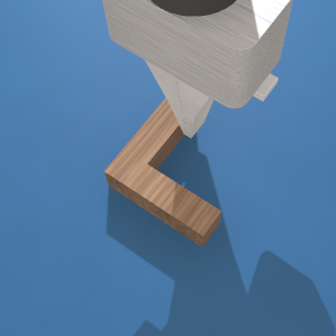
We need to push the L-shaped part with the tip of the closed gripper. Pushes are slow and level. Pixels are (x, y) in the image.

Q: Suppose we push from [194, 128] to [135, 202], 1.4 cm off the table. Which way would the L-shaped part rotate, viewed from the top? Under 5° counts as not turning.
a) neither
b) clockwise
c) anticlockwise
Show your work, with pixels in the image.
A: In the image, it goes mostly down.
The center of mass is at [161, 170].
The push's line passes through the center of mass.
Pushing down, through the center of mass, slides it with almost no turn.
Answer: a
